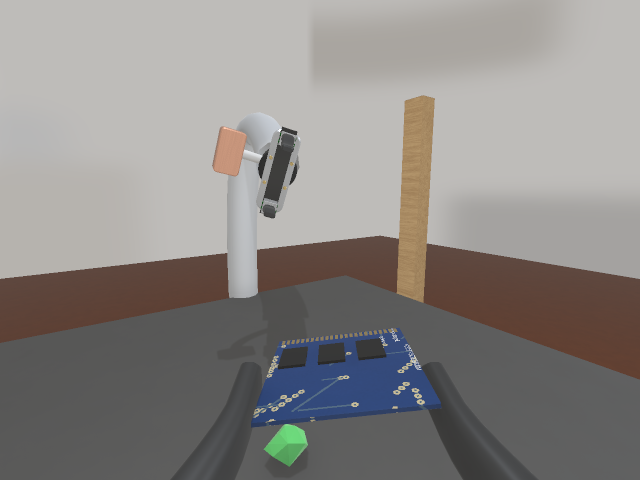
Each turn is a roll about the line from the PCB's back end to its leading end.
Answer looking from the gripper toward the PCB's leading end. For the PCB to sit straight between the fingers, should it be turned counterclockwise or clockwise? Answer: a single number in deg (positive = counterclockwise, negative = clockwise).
-8

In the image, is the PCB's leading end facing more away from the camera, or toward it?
away
